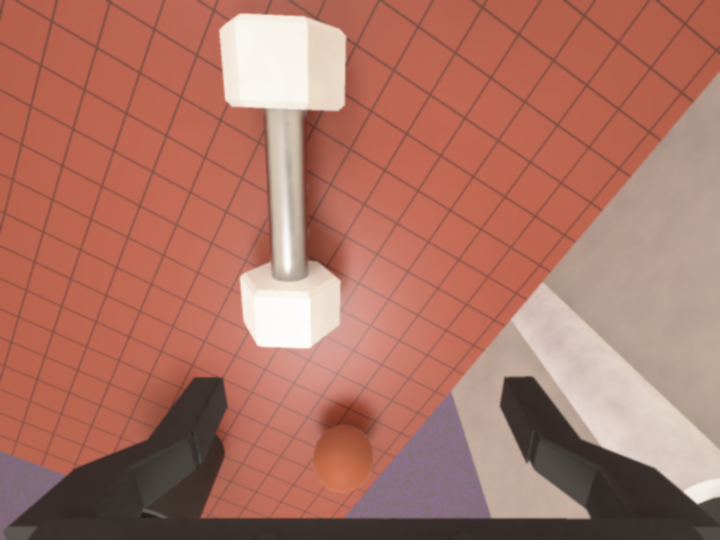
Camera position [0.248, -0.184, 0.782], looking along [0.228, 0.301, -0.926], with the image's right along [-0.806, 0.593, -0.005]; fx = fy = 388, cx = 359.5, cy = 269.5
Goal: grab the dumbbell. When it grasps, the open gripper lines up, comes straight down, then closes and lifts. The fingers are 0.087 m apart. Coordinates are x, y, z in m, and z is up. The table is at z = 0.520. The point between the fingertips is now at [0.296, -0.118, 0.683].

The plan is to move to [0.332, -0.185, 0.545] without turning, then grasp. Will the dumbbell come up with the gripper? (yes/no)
yes

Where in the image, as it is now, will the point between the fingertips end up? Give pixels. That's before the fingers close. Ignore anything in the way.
[249, 197]

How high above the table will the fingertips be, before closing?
0.025 m

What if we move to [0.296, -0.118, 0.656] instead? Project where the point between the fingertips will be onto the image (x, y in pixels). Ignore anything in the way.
[363, 344]
